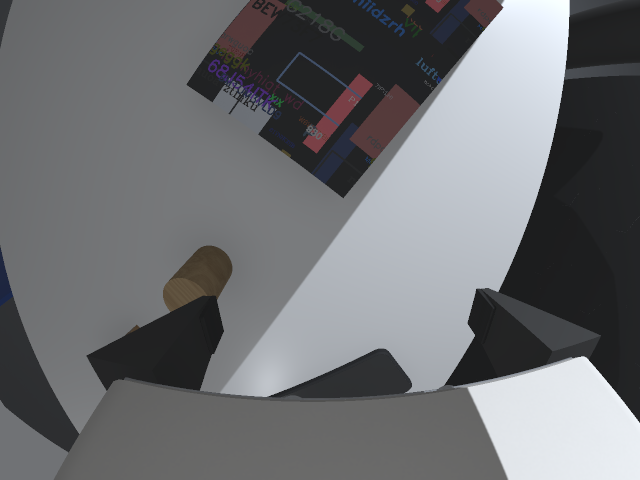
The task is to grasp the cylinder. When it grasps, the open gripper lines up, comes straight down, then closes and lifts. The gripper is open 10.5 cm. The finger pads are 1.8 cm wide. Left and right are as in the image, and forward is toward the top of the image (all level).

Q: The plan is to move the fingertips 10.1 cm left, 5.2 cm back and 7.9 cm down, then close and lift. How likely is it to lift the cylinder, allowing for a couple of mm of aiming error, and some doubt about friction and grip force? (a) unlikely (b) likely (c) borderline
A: c

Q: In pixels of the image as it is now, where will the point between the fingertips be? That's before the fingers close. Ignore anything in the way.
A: (201, 305)

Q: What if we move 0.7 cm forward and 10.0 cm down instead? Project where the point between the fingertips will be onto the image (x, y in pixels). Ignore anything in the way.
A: (337, 220)

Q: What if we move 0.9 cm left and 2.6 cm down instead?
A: (326, 282)

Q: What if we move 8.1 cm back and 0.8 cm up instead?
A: (341, 438)

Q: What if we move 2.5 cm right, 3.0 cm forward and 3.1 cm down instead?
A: (400, 217)

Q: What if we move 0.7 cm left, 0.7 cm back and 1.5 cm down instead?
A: (330, 307)

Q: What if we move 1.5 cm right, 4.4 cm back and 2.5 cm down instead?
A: (369, 351)

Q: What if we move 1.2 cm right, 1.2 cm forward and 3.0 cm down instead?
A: (371, 256)

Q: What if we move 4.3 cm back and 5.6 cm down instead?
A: (339, 318)
